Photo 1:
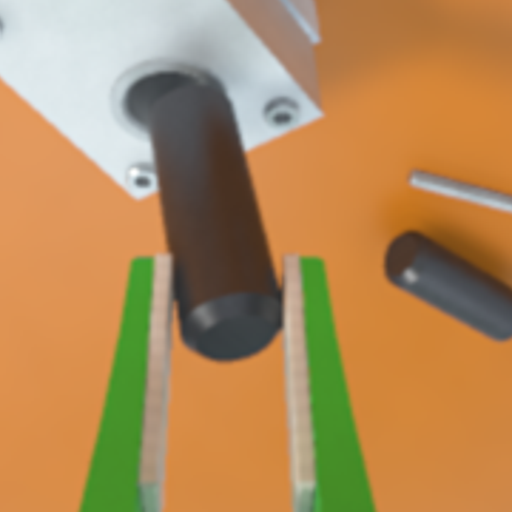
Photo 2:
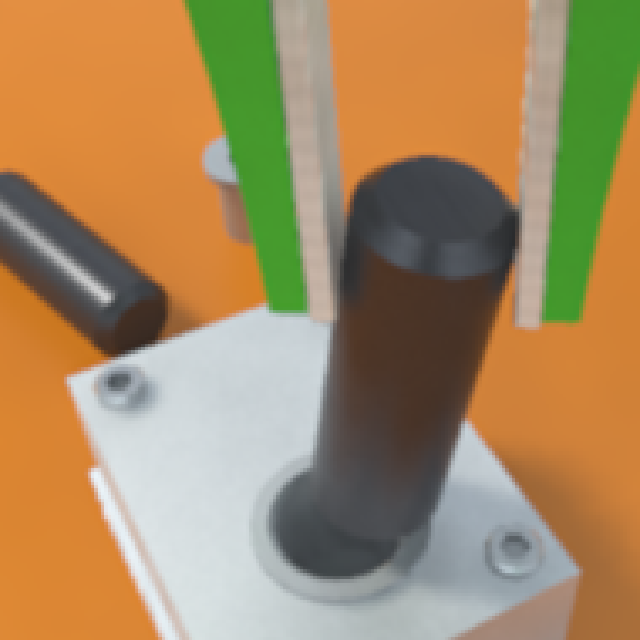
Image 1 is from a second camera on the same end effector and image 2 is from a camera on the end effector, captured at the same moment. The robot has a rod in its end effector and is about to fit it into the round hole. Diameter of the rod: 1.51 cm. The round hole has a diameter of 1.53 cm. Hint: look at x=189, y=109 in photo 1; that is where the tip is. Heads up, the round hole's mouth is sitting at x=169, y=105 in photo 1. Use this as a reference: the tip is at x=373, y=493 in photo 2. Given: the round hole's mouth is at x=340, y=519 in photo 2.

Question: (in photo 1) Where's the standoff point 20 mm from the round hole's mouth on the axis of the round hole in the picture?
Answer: x=166, y=195
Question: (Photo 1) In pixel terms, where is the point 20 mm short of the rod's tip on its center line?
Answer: x=208, y=199
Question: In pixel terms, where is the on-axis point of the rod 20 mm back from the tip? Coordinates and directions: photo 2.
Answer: x=399, y=381
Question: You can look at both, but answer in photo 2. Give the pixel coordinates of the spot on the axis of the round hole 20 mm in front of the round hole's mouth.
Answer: x=332, y=409
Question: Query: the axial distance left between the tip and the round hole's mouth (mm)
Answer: 2.8
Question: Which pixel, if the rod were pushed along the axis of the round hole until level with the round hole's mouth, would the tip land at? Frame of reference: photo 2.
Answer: x=374, y=507
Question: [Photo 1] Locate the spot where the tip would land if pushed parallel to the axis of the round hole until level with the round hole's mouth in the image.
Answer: x=189, y=97
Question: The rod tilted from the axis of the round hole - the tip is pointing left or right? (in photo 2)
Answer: left
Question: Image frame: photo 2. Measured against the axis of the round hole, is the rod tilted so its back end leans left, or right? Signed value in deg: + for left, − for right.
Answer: -9
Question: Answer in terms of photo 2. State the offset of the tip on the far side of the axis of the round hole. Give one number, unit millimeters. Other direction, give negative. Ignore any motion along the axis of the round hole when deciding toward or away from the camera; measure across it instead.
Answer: 1.3
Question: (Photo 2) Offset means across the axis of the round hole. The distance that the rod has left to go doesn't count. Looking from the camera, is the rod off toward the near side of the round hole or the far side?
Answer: Far side
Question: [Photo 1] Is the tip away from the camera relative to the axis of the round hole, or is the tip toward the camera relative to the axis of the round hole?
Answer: toward
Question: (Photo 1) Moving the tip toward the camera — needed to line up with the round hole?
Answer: no
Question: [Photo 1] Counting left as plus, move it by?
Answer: 3.6 mm
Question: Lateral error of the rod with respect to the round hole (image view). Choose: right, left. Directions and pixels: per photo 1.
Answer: Right
